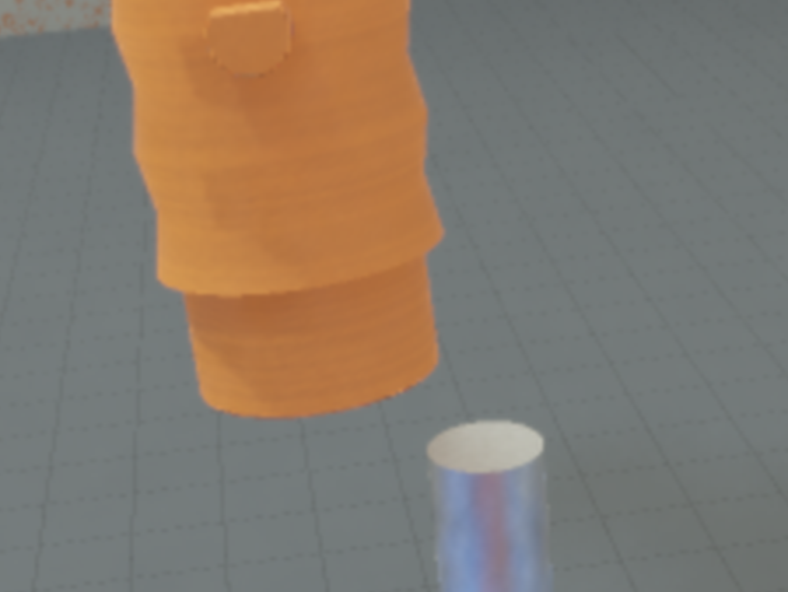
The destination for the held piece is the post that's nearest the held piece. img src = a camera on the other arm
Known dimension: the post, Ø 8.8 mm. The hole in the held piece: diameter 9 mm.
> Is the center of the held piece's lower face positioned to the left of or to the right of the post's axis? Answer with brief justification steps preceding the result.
Leading end at (320, 375), post at (485, 446)
Gap along the axis ≈ 4.1 mm
Pushed straight on, it lands at (325, 423)
Its miss has a component of 157.0 px left
Scale that way ≈ 13.0 px/mm
Offset = 157.0 / 13.0 = 12.1 mm
Final answer: left

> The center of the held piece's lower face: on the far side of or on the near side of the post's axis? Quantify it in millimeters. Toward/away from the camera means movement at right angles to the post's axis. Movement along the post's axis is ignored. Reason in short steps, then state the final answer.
Leading end at (320, 375), post at (485, 446)
Gap along the axis ≈ 4.1 mm
Pushed straight on, it lands at (325, 423)
Its miss has a component of 37.6 px to the far side
Scale that way ≈ 5.51 px/mm
Offset = 37.6 / 5.51 = 6.8 mm
Final answer: far side, 6.8 mm

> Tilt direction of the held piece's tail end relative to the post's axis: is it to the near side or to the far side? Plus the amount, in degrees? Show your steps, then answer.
If it were straight, the held piece would be seen about 67° from end-on
It's seen about 72° from end-on
Its tail end leans 72 - 67 = 5° to the far side, so its leading end points to the near side
Final answer: far side, 5°

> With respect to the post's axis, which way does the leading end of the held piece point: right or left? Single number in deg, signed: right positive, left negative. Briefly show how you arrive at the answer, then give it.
Leading end at (320, 375)
20 mm back along its center line: (280, 124)
If it were straight, that would be at (294, 127)
The difference has a component of 14.1 px left
At about 13.5 px/mm, that's 14.1 / 13.5 = 1.0 mm
Its tail end leans asin(1.0 / 20) = 3° that way, so its leading end points right
Final answer: 3
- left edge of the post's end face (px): (427, 451)
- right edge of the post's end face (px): (543, 441)
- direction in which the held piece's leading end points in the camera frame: [0.13, 0.95, 0.29]
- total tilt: 5°
